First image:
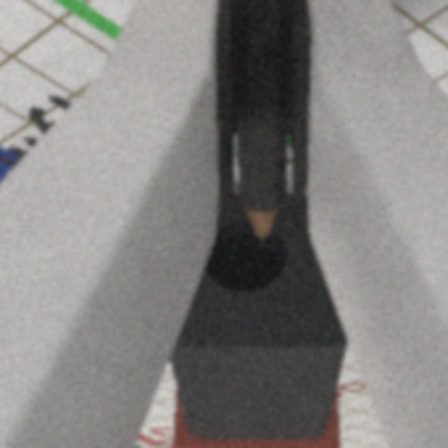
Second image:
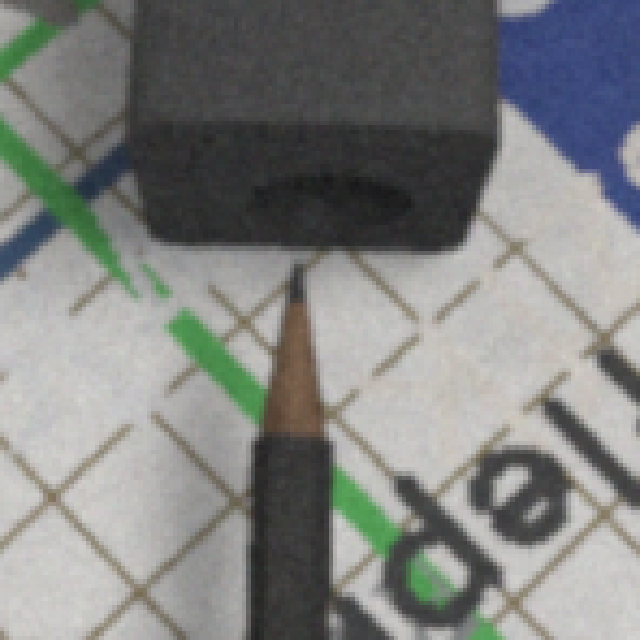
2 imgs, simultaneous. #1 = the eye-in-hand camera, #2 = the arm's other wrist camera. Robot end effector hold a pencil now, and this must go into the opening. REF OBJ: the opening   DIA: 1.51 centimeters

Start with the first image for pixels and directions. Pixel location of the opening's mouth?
(244, 255)
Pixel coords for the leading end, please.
(262, 242)
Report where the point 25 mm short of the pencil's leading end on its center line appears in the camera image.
(262, 168)
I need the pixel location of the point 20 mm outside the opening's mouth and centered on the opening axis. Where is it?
(243, 201)
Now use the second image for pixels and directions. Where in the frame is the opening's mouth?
(333, 203)
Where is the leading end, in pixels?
(297, 262)
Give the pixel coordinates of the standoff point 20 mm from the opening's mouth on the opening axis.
(328, 408)
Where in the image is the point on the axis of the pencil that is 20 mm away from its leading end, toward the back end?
(291, 473)
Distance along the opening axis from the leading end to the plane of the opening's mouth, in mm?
6.2 mm
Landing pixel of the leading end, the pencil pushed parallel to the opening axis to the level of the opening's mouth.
(299, 200)
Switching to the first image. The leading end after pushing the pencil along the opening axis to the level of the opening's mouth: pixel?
(262, 258)
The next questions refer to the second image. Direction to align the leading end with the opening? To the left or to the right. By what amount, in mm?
3.2 mm right
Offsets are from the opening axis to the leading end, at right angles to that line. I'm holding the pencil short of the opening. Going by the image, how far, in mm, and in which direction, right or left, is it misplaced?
3.2 mm, left
